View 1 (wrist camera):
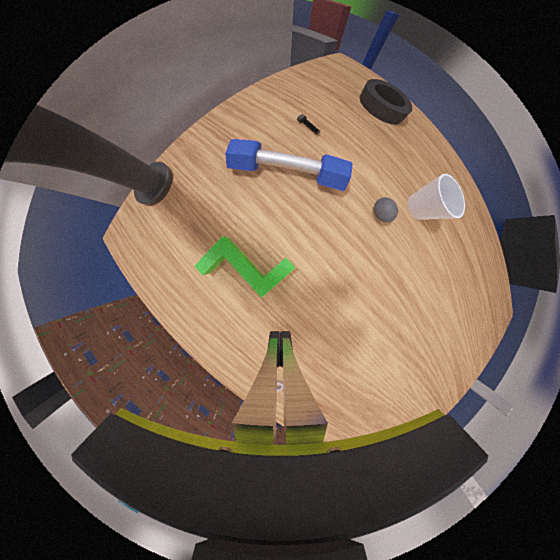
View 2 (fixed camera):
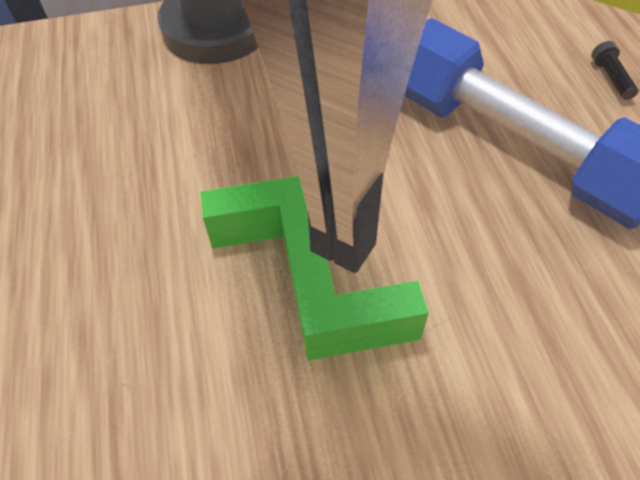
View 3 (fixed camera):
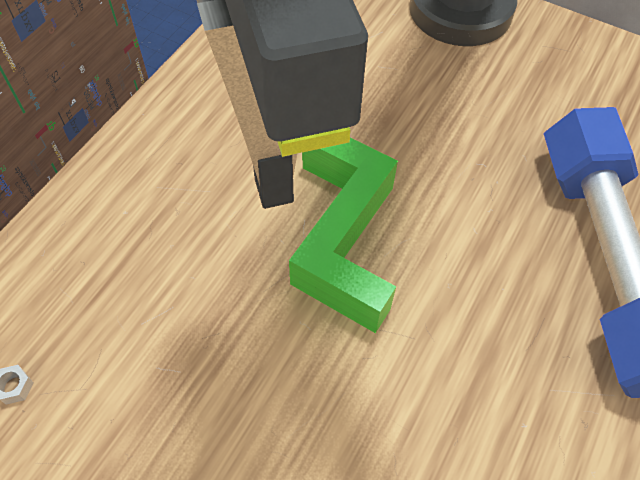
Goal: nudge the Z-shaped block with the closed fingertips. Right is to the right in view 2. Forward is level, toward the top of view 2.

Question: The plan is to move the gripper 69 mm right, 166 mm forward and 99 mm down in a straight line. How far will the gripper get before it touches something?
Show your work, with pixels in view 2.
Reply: Path of the gripper's tip: (343, 247) to (446, 110)
Height above the table: 149 mm to 50 mm
Nothing is in the way.
Answer: All the way
